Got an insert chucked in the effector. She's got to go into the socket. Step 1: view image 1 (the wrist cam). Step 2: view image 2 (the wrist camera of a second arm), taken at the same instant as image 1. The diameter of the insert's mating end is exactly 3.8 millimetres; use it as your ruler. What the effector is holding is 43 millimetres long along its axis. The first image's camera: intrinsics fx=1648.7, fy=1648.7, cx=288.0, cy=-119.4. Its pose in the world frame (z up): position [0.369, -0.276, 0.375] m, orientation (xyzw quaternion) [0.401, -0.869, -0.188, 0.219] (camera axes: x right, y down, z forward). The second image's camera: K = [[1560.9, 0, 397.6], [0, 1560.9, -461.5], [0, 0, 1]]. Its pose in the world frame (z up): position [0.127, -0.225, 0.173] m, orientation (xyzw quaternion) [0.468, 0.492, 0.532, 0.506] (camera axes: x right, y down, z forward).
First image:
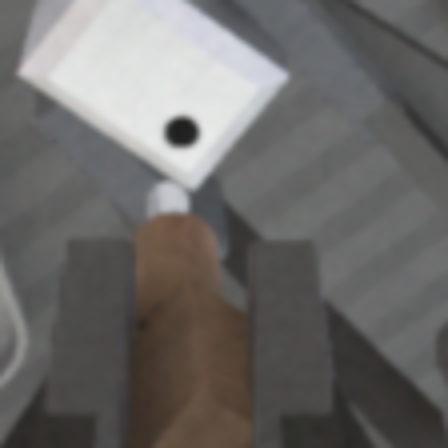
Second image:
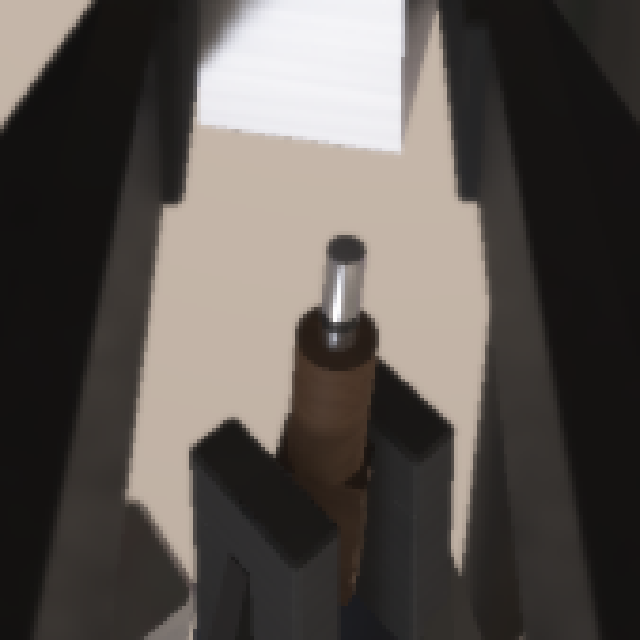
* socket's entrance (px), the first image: (181, 132)
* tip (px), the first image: (167, 199)
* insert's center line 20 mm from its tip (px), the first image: (178, 300)
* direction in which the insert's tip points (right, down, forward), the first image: [-0.12, -0.26, 0.96]
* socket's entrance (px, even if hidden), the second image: (345, 116)
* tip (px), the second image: (346, 249)
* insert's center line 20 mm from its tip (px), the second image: (329, 405)
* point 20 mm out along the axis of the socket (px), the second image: (345, 284)
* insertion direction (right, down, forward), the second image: [0.01, -0.93, -0.37]
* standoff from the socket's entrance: 17.2 mm
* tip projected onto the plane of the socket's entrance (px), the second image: (347, 104)
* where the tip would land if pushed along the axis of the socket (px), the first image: (171, 123)
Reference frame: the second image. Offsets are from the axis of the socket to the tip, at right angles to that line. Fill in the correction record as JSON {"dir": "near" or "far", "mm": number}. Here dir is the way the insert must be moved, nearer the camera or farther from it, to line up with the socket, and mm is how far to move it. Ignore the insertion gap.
{"dir": "near", "mm": 1.6}
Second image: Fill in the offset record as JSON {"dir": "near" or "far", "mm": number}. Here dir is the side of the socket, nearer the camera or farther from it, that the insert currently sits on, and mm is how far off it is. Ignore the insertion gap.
{"dir": "far", "mm": 1.6}
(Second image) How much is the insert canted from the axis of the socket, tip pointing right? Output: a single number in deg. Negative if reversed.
5
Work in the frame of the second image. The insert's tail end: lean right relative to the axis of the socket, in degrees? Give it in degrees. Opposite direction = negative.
-5
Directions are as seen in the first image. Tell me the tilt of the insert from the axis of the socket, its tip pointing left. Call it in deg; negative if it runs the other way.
4
